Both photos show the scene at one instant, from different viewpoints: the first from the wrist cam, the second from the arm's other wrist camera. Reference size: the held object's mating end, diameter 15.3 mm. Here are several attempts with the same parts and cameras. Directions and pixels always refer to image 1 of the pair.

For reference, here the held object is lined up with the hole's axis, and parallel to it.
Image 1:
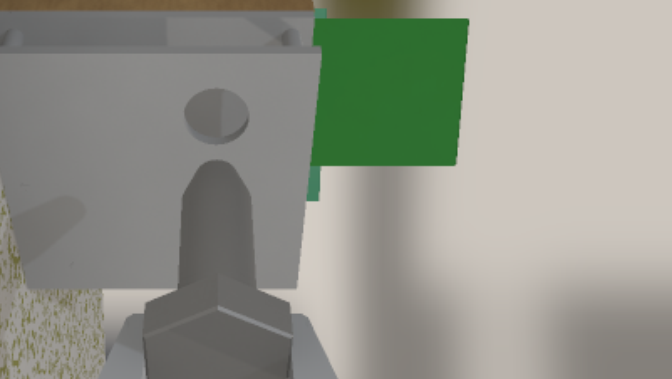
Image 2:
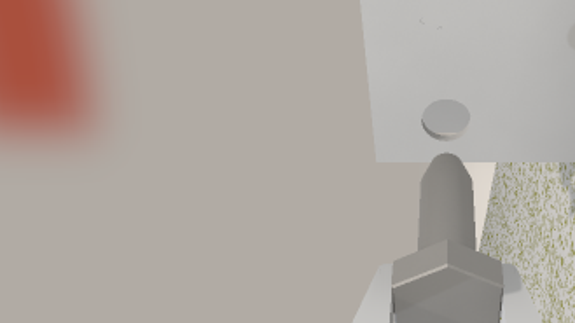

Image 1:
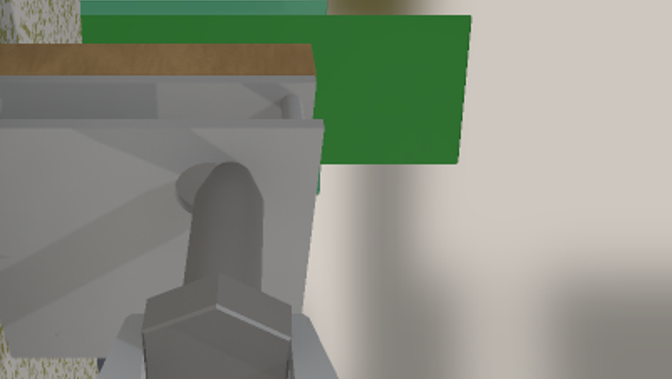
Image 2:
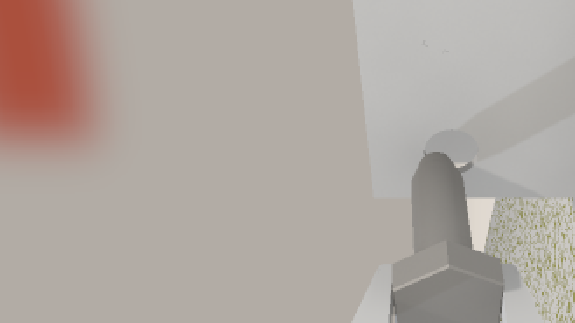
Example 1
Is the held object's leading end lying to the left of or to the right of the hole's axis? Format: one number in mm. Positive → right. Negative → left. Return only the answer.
4.8
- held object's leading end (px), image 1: (230, 179)
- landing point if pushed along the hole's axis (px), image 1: (230, 177)
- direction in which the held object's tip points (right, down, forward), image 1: [0.06, -0.68, 0.73]

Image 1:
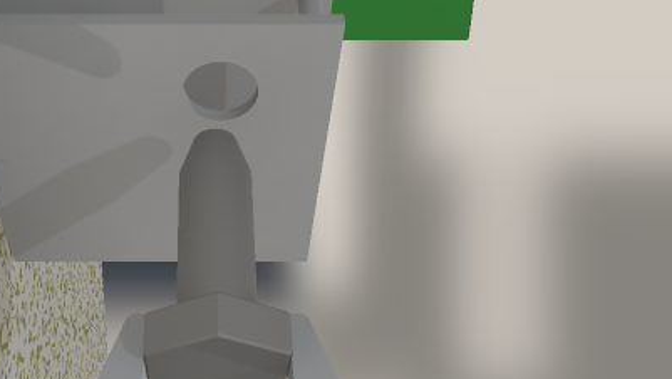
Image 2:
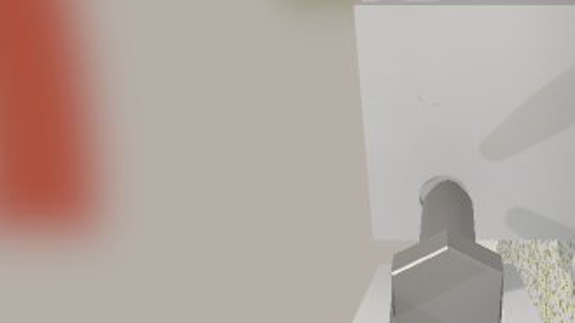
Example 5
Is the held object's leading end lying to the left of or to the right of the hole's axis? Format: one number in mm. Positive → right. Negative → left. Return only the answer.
-1.2
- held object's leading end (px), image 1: (215, 143)
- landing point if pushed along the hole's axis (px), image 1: (214, 115)
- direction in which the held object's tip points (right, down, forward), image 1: [-0.01, -0.84, 0.54]

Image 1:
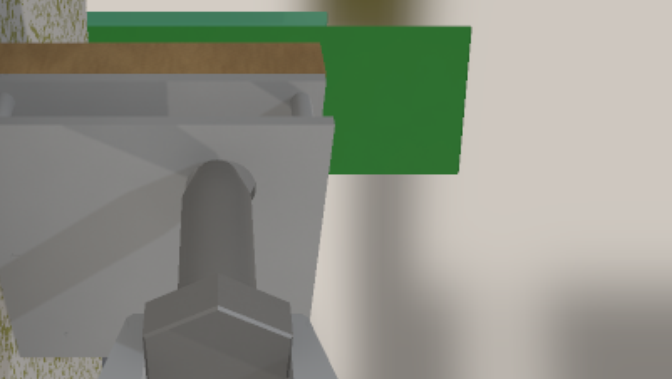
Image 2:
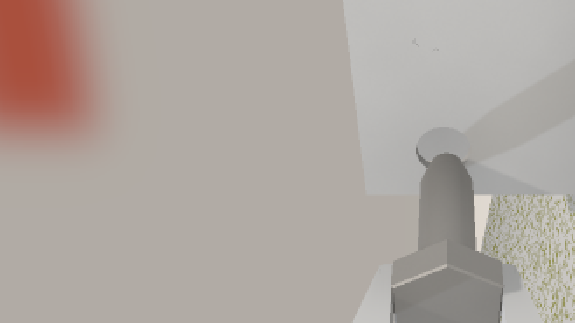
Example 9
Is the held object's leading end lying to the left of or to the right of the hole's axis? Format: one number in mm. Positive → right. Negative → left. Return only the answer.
-0.9
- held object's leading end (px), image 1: (216, 176)
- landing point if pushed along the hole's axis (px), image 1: (216, 172)
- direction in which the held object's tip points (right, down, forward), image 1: [0.00, -0.69, 0.72]

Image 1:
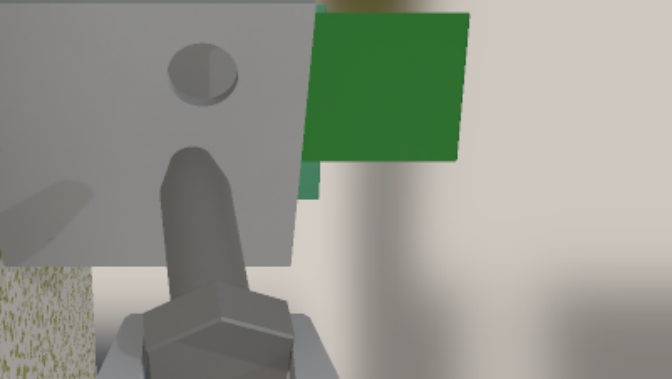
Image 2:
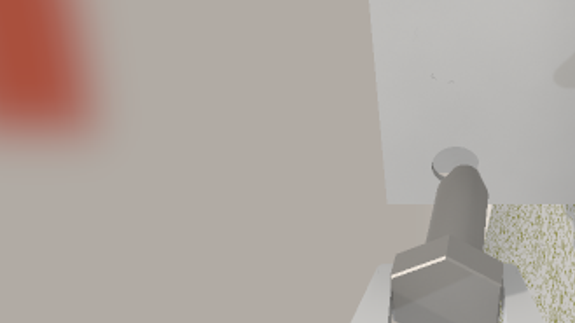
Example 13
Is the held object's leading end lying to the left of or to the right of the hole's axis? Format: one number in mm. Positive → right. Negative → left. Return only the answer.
-2.0
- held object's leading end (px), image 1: (191, 163)
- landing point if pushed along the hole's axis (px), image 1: (192, 114)
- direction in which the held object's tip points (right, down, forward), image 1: [-0.11, -0.76, 0.64]

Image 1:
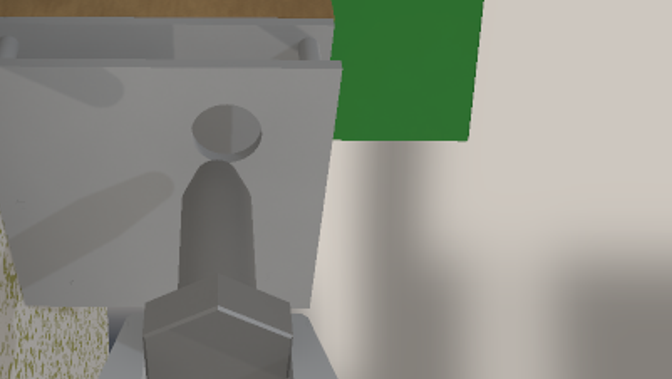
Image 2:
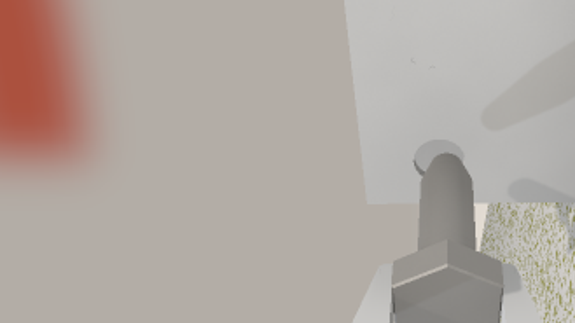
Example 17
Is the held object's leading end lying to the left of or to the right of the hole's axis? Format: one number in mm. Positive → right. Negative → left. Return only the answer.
-2.2
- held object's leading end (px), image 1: (216, 176)
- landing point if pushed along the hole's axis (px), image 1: (216, 151)
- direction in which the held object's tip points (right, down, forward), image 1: [0.00, -0.69, 0.72]
